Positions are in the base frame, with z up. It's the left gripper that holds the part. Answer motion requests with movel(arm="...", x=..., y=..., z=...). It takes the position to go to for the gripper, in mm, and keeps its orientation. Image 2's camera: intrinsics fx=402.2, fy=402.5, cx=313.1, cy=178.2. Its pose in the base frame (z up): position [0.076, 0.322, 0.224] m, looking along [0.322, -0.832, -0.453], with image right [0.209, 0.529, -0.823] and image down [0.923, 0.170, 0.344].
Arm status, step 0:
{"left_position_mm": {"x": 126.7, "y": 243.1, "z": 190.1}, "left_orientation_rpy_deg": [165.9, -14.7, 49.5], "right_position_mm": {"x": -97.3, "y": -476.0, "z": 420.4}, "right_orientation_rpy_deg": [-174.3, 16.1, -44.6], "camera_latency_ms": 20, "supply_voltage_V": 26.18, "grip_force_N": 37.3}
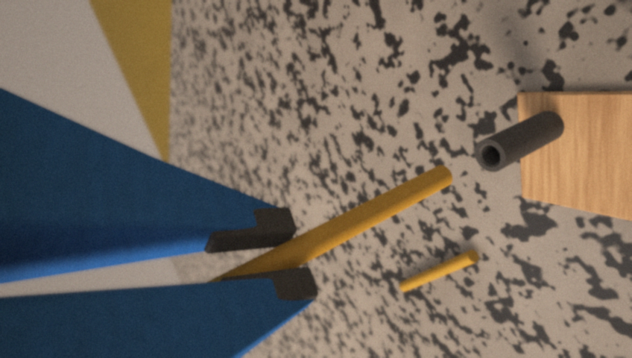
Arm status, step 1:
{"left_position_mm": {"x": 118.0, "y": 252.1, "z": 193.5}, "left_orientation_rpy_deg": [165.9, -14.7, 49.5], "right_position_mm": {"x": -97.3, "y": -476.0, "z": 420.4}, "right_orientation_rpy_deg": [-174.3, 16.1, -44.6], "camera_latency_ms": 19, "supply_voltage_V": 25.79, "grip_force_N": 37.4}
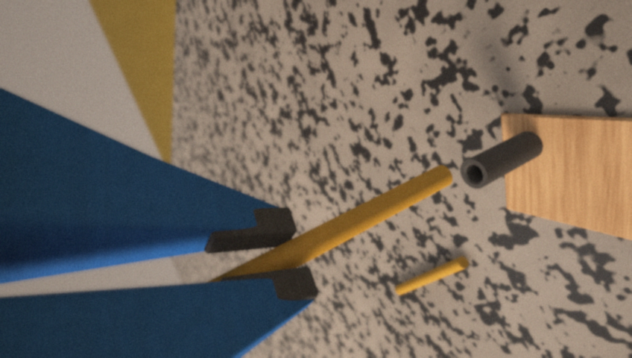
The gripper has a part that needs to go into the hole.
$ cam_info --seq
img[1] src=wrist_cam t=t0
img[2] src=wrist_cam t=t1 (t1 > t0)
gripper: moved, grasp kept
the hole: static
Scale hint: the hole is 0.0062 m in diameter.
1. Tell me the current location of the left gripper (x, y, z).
{"x": 118.0, "y": 252.1, "z": 193.5}

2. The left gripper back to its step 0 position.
movel(arm="left", x=126.7, y=243.1, z=190.1)

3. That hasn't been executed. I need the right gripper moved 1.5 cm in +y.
movel(arm="right", x=-97.3, y=-461.0, z=420.4)
